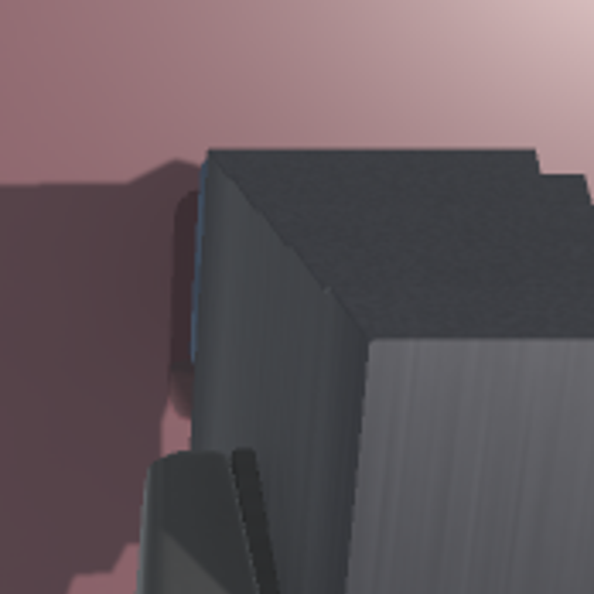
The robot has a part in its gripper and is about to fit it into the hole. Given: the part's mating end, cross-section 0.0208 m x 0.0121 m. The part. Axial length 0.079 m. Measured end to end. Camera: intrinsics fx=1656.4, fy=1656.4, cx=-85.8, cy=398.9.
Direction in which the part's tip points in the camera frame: [0.00, -0.33, 0.94]

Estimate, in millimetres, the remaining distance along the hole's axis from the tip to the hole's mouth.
Unclear from nearly end-on: roughly 0 to 5 mm. A look from the side would help.
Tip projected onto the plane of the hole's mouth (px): (250, 253)

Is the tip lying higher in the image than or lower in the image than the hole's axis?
Higher

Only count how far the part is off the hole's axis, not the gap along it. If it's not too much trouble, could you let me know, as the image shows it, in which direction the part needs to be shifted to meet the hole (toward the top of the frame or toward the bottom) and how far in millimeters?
Toward the bottom of the frame, 5.4 mm

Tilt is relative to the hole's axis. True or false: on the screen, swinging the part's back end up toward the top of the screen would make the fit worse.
False

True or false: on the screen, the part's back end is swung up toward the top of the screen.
False
